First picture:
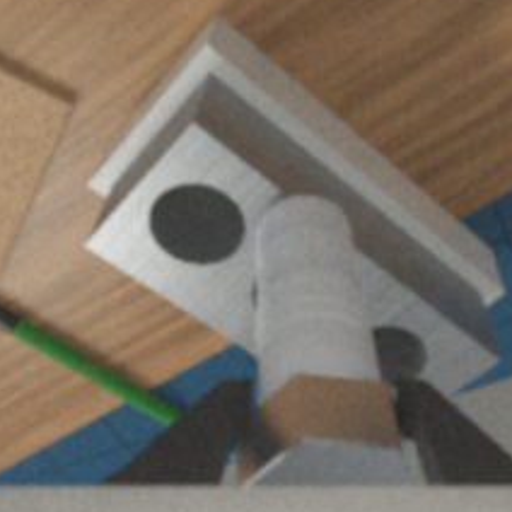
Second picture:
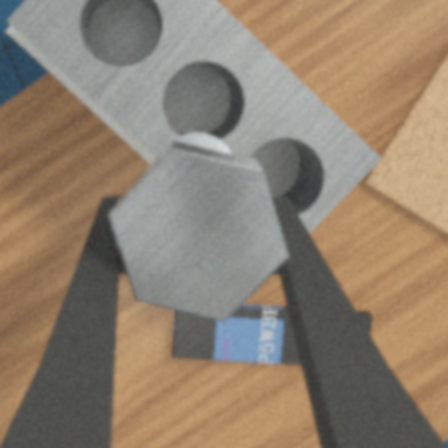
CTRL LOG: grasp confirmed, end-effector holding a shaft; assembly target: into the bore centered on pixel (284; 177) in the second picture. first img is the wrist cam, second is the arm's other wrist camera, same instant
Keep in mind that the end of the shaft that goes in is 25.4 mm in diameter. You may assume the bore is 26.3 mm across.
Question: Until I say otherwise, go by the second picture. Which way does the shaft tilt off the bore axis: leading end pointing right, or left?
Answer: right

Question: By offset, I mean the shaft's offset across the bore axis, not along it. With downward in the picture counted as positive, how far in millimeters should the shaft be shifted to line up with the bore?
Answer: +2 mm

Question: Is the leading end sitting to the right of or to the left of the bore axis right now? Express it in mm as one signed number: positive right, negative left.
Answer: -29

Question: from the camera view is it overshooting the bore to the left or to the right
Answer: to the left
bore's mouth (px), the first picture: [197, 225]
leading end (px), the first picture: [303, 236]
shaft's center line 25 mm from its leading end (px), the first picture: [309, 293]
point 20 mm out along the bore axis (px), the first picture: [186, 269]
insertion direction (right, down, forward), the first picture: [0.00, -0.59, 0.80]
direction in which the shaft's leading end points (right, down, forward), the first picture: [-0.08, -0.59, 0.80]
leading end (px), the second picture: [196, 172]
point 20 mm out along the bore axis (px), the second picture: [299, 188]
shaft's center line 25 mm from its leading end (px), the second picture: [196, 184]
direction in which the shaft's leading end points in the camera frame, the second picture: [0.07, -0.10, 0.99]
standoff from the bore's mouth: 2 mm
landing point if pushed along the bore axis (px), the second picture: [195, 171]
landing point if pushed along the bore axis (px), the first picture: [303, 231]

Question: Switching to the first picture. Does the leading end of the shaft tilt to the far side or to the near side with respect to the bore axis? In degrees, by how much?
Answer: 1° to the far side

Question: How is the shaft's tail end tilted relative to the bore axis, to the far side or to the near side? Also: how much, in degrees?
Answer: 1° to the near side
